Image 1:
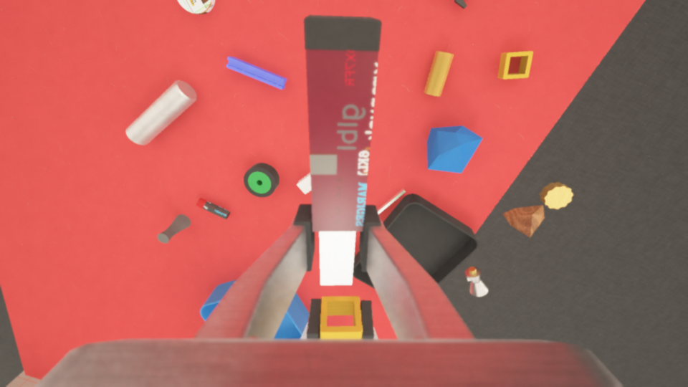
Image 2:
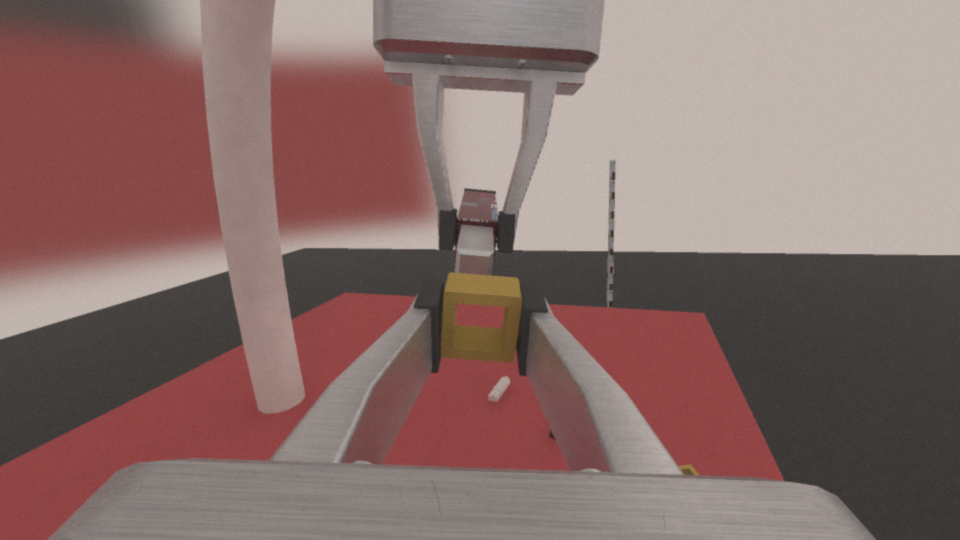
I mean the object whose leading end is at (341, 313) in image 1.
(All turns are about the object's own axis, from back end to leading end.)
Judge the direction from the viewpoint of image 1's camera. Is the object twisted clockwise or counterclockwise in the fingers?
Counterclockwise
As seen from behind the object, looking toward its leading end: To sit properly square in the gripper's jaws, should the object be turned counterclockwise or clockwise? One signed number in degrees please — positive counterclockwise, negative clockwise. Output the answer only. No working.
3
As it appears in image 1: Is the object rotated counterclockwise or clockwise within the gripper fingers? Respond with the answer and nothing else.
Counterclockwise
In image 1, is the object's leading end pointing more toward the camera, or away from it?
Toward
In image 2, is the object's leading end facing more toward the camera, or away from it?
Away
